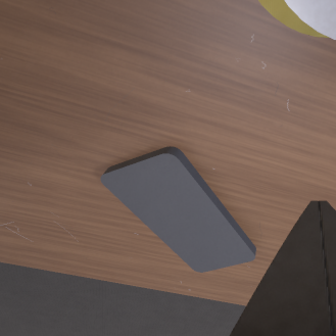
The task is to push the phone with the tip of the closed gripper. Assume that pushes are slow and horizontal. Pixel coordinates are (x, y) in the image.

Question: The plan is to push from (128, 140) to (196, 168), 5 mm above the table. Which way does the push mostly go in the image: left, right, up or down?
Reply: right

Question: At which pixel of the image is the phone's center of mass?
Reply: (188, 219)

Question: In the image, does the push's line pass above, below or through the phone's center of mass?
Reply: Above it

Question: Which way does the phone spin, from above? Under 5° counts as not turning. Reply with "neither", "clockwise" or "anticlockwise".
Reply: clockwise
